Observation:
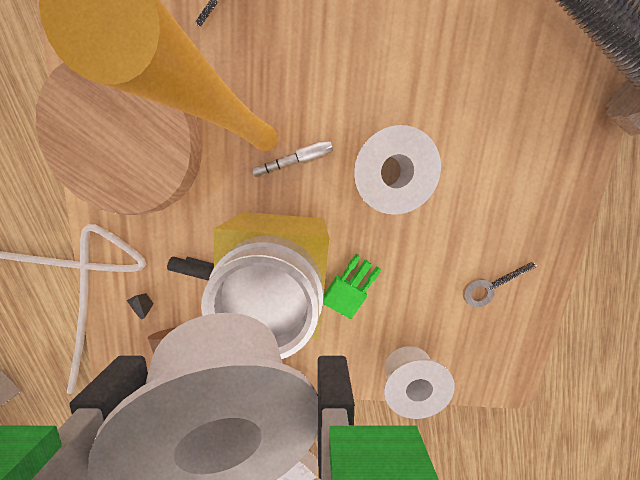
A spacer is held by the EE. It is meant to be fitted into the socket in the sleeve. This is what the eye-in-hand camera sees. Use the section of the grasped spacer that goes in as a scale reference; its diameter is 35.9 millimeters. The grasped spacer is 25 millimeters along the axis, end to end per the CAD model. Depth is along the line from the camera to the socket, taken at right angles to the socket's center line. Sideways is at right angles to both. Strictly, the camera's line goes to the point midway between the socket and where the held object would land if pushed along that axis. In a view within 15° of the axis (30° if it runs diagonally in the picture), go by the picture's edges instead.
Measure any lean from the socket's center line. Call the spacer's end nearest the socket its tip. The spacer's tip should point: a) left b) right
b
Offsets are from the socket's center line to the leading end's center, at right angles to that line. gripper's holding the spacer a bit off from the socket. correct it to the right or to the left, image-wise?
to the right
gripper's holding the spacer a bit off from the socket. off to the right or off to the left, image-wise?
to the left
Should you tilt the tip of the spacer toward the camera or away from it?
away
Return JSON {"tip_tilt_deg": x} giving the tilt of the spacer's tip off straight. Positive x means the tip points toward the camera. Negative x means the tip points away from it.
{"tip_tilt_deg": 3}
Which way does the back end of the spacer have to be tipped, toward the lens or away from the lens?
Toward the lens
